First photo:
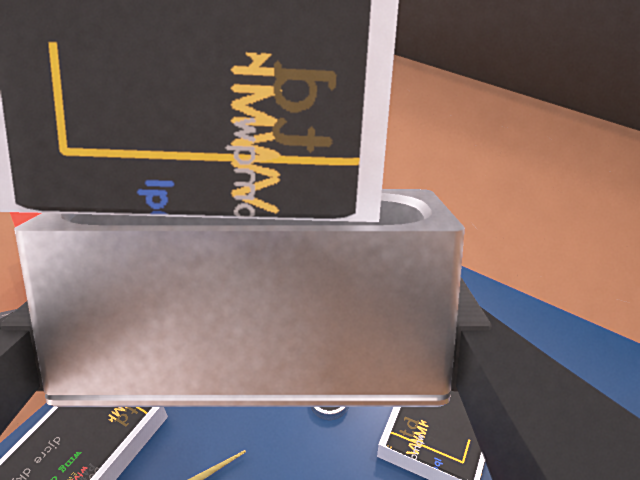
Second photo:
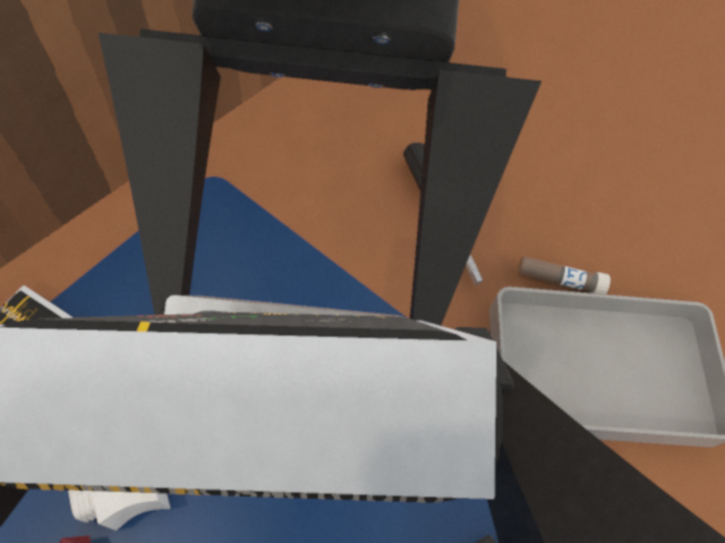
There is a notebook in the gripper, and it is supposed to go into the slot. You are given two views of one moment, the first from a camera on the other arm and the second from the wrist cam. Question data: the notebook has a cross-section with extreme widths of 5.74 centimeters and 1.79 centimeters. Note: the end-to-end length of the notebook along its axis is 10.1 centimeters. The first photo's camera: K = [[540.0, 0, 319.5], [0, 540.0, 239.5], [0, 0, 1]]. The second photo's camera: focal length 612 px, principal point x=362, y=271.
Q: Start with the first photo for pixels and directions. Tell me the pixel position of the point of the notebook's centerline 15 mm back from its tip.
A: x=195, y=109

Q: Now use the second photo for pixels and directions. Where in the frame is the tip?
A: x=317, y=347

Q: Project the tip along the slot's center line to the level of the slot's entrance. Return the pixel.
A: x=318, y=347

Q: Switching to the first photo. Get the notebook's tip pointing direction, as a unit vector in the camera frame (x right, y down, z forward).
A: [-0.05, 0.95, 0.32]

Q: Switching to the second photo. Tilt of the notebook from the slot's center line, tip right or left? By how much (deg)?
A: 3° right

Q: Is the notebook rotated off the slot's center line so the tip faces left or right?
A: right

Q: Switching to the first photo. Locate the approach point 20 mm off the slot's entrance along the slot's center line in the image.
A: x=245, y=86

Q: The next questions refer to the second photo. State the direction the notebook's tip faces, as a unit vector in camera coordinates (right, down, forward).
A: [0.02, 0.06, 1.00]

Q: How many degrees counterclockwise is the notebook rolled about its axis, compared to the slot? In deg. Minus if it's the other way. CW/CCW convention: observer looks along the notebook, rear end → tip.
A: 4

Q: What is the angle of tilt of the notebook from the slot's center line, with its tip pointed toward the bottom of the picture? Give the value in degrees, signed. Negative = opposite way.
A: 1

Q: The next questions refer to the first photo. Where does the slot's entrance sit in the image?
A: x=250, y=207

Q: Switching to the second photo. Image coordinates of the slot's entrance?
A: x=286, y=359

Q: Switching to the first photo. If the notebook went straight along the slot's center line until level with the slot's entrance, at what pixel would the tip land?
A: x=198, y=213

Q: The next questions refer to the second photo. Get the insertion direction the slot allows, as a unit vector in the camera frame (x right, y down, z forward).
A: [-0.03, 0.04, 1.00]

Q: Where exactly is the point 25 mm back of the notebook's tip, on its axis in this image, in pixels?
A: x=307, y=354

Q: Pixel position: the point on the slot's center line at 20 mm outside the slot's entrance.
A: x=278, y=367

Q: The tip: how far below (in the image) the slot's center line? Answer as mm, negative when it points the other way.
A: -3.2

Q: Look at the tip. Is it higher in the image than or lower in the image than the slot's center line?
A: higher

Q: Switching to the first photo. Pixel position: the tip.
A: x=197, y=203
